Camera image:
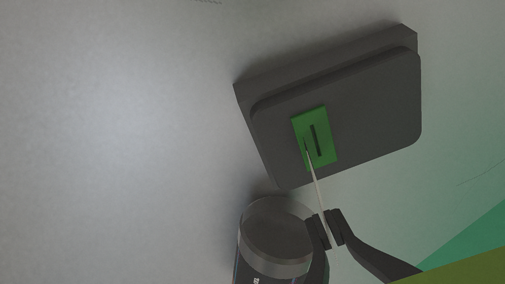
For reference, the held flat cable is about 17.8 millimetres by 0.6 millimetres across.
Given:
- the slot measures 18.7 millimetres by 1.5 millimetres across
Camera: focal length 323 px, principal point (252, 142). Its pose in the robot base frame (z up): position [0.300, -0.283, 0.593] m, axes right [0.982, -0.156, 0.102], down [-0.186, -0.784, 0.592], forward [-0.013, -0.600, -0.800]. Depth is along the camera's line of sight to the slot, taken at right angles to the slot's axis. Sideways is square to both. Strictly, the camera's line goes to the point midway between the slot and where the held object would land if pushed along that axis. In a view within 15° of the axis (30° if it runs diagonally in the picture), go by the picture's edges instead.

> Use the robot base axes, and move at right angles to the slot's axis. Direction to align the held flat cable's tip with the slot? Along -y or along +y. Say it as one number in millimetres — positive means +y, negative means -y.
4.0
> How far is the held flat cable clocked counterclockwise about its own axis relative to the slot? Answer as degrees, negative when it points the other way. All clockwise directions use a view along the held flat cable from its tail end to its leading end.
1
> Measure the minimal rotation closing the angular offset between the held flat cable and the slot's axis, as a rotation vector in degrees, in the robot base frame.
[2, 9, 0]
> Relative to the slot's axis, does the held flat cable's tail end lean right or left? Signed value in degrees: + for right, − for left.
-8
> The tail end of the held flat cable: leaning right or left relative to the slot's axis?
left
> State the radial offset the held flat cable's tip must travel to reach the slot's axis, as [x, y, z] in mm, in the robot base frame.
[4.3, 4.0, -0.4]
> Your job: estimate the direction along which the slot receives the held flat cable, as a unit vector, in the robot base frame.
[-0.07, -0.01, -1.00]
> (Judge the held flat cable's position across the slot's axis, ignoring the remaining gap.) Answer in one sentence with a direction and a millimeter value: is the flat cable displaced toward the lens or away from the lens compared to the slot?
It is displaced 2.3 mm away from the lens.
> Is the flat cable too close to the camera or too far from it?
Too far
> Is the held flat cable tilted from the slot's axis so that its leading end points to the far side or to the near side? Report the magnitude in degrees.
far side, 5°
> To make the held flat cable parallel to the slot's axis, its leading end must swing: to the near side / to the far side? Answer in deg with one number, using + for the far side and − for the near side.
-5
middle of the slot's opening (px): (316, 141)
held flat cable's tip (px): (308, 152)
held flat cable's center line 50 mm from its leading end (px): (331, 244)
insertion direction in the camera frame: [-0.17, -0.57, 0.81]
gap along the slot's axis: 1.5 mm
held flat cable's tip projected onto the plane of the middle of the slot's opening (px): (307, 150)
